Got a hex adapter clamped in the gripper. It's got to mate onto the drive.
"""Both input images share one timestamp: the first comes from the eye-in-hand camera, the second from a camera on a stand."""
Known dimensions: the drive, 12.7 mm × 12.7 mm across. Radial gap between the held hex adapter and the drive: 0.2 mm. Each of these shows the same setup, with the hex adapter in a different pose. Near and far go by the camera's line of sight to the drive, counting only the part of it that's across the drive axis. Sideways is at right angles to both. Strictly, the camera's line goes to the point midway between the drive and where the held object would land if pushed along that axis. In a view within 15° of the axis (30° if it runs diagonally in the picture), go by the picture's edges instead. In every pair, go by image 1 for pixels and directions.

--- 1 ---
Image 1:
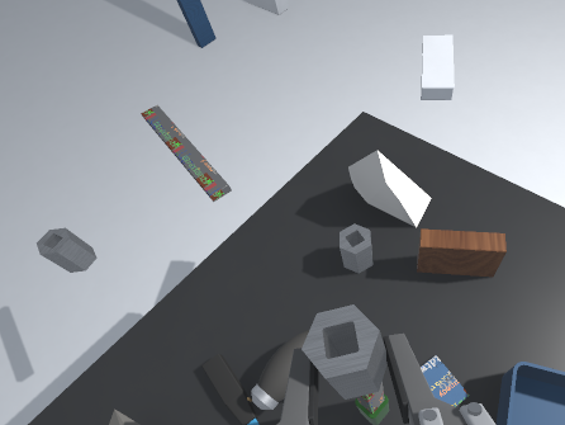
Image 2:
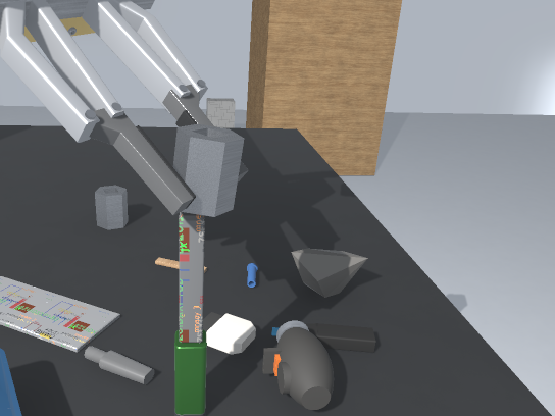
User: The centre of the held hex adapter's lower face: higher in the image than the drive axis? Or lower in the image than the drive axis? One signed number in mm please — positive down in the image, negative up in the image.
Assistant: -3.3
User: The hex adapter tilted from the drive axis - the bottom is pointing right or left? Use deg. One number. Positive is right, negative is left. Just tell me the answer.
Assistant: +5

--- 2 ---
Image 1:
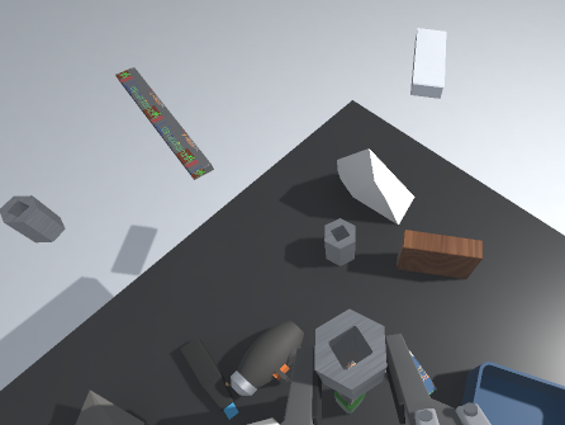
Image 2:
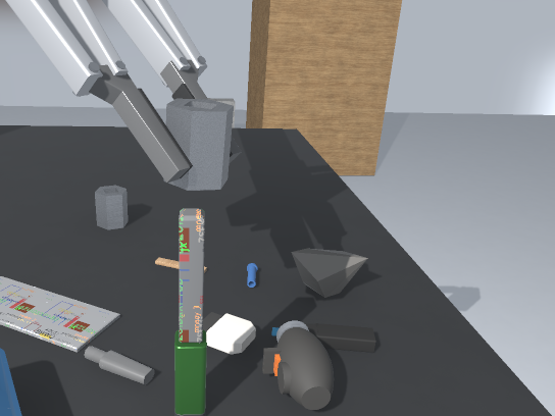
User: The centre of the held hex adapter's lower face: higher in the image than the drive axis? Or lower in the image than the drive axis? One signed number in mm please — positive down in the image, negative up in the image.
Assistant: -2.7
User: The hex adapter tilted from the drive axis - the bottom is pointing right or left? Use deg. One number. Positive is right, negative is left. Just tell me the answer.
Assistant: +3

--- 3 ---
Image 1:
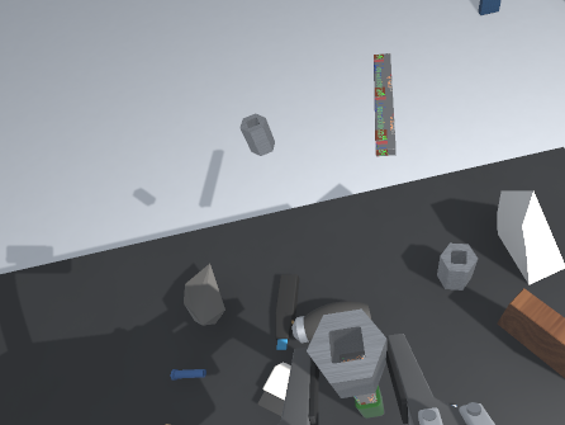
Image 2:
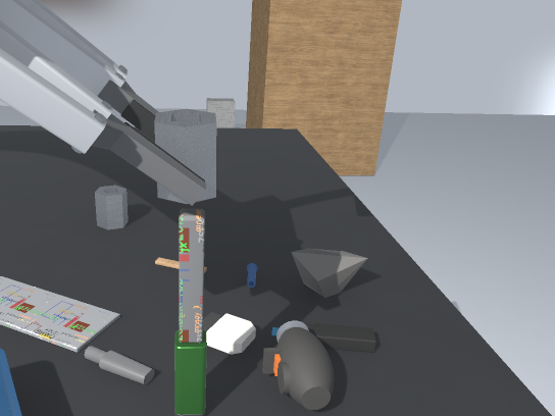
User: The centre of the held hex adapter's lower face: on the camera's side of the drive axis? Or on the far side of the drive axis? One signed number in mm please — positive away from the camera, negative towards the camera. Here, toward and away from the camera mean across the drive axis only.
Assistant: -2.7
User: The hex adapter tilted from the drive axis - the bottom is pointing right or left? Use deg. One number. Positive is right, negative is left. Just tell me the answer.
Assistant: -1

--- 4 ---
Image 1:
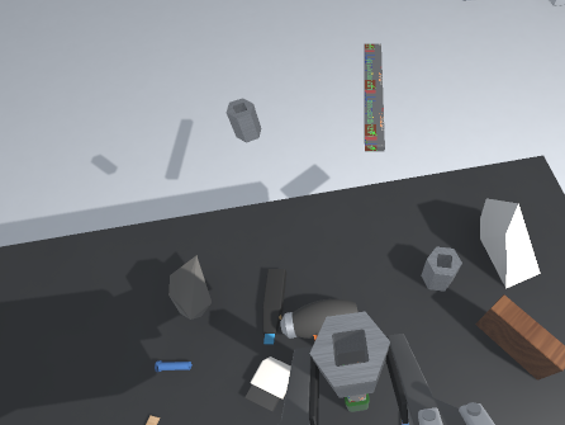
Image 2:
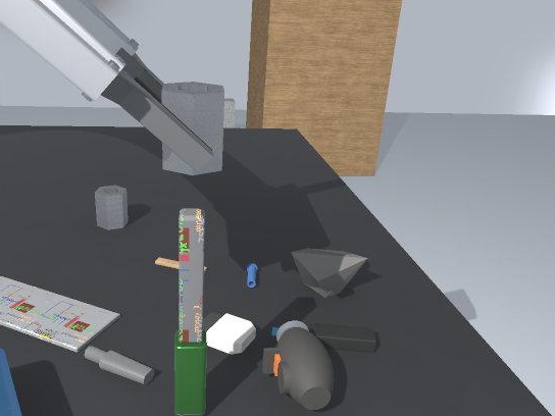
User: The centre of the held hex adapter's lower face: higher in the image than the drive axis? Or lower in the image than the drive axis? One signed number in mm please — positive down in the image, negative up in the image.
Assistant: 0.0
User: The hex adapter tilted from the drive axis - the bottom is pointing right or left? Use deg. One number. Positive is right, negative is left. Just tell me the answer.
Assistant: 0

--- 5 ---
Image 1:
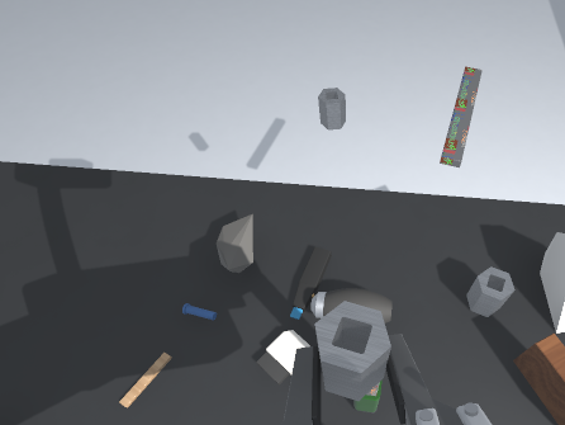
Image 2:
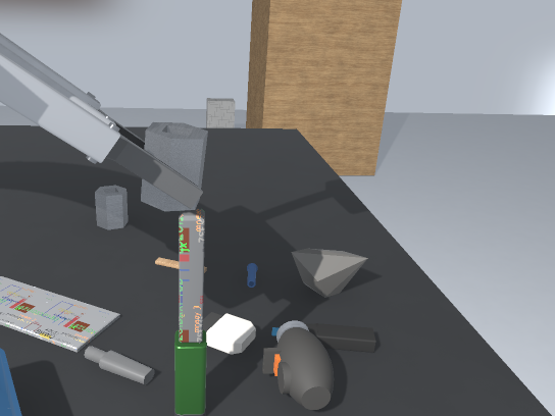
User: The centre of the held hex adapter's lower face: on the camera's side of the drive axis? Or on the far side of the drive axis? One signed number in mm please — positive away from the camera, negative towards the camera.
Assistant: -9.9
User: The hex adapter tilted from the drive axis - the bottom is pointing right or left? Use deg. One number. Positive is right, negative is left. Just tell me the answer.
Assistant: -1

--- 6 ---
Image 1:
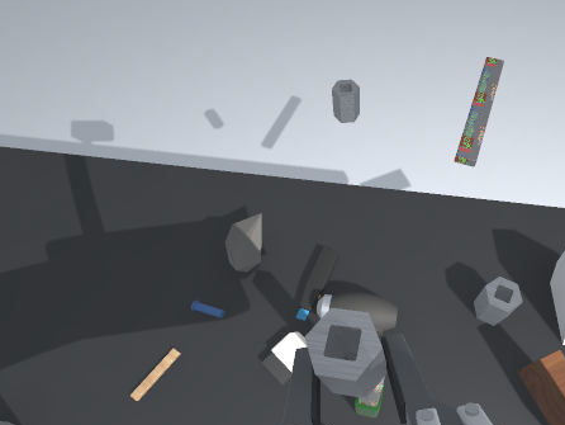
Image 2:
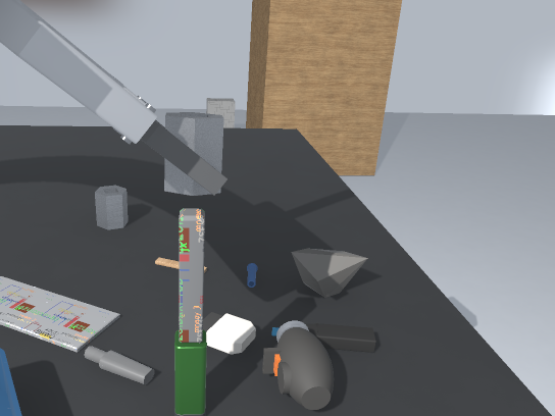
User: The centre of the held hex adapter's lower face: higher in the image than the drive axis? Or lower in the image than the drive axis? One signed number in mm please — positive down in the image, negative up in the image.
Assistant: -1.6
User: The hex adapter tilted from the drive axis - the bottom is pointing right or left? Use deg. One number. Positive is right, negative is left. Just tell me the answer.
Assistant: +7
